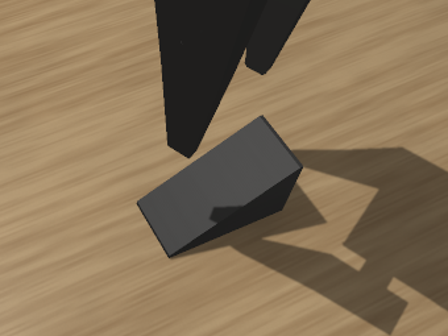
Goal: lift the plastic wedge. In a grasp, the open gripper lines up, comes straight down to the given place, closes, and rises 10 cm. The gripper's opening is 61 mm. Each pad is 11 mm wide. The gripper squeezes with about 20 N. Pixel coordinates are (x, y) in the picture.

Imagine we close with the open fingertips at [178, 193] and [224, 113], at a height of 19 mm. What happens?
It slips out of the fingers as they lift.
